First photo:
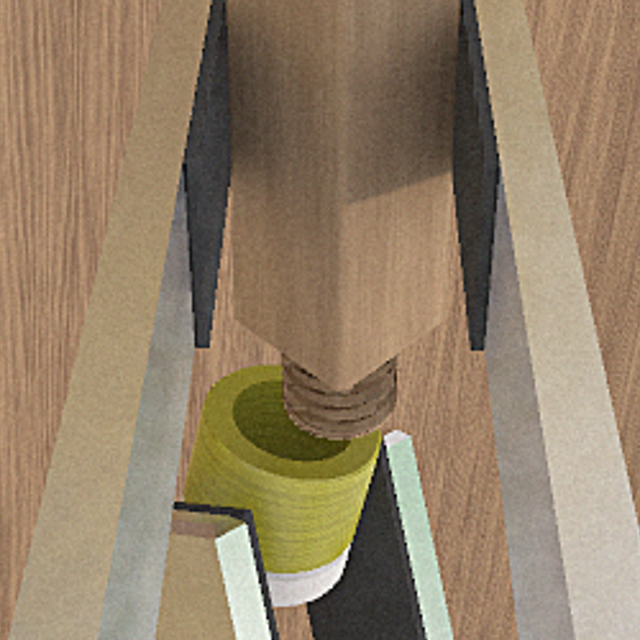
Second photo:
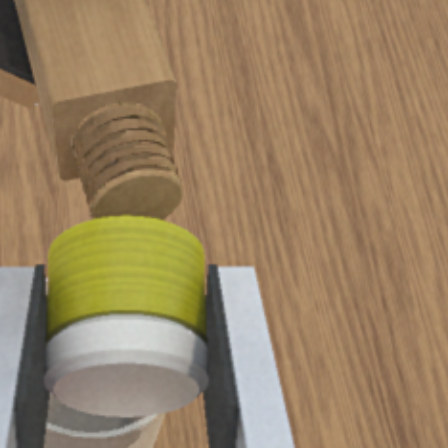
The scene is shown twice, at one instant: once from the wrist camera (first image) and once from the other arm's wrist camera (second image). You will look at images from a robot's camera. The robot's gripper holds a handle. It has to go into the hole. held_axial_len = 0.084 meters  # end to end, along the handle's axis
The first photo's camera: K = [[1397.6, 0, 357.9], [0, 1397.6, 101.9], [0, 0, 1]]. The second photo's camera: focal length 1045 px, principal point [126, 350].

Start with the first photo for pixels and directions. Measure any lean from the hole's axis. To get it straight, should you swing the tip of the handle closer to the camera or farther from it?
closer
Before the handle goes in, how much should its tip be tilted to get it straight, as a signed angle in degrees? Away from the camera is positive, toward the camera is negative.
-9°
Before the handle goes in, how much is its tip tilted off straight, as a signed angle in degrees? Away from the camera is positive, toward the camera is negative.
+9°
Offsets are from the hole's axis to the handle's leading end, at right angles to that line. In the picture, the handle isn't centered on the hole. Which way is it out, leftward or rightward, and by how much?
Rightward, 5.5 mm
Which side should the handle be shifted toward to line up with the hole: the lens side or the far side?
the far side
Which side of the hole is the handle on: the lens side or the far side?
the lens side
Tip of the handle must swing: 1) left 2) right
1
